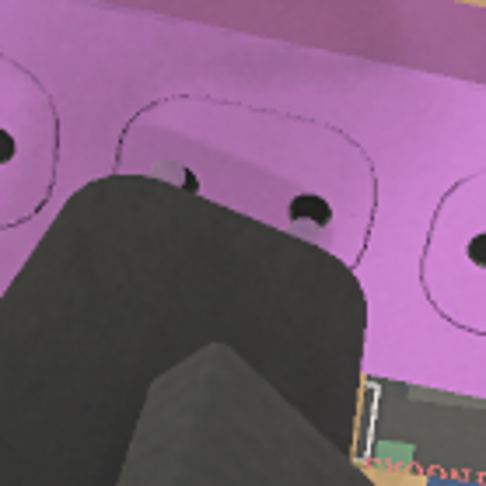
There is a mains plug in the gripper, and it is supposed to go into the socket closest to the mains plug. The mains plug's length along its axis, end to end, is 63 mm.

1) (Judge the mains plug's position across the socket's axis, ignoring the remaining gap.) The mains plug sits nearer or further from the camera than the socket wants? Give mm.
Nearer, 6.4 mm.
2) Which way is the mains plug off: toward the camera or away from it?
Toward the camera, 6.4 mm.
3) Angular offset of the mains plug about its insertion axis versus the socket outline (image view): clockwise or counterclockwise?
clockwise
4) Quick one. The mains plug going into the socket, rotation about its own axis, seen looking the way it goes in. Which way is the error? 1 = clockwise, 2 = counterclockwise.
1
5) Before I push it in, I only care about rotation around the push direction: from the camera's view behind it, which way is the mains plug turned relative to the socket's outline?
Clockwise
